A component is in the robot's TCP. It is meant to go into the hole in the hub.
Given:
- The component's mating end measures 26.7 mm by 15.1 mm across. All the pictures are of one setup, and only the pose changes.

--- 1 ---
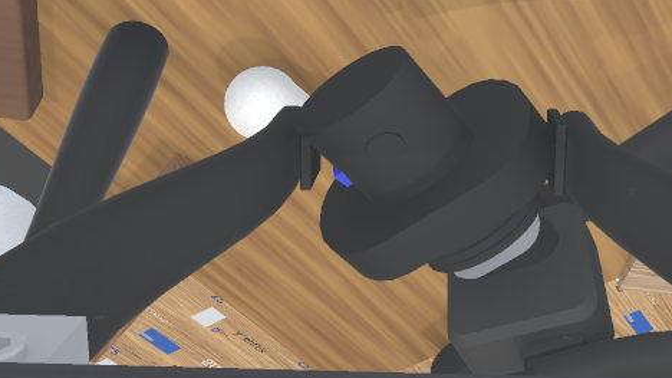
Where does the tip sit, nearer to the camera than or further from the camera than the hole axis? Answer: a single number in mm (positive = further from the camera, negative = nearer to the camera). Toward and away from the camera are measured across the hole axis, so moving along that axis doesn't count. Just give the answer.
+0.9

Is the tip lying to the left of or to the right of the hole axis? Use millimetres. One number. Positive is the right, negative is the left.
-2.4

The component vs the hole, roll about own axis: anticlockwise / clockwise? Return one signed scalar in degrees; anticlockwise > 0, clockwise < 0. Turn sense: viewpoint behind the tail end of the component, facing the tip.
+10

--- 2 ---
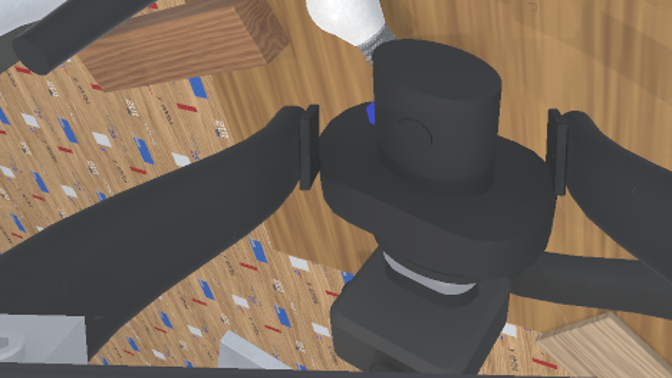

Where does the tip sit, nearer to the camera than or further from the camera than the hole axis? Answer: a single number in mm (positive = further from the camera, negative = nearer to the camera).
0.0

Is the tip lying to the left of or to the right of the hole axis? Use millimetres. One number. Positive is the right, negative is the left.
0.0

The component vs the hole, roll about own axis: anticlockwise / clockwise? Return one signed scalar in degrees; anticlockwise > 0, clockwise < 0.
0

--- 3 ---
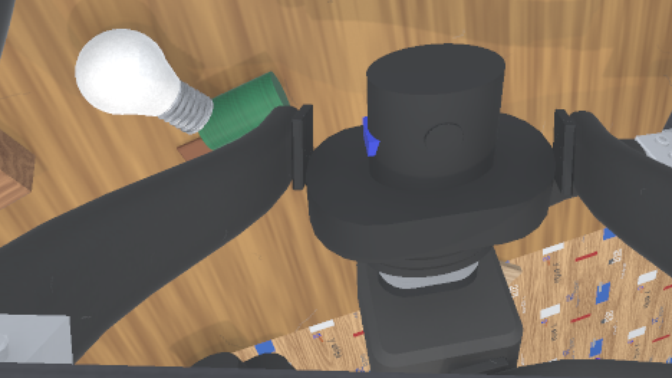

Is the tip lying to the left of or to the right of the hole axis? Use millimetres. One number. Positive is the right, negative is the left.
-0.1

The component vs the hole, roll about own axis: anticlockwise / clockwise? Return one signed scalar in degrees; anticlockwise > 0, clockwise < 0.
0

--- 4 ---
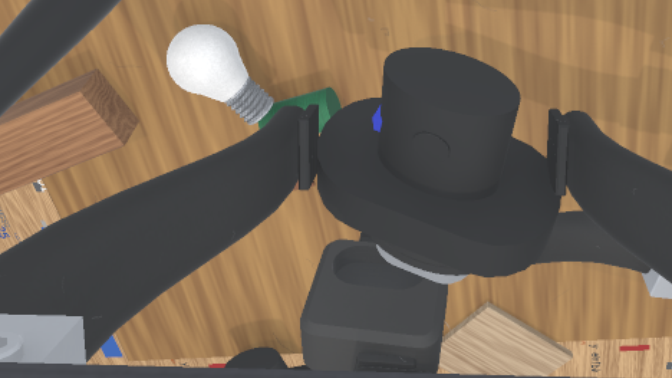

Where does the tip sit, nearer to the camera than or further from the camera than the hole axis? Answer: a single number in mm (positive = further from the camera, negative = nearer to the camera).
-10.8

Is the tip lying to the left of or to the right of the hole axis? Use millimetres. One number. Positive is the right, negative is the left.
+12.3

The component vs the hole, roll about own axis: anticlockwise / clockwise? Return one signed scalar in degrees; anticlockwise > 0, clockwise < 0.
-13
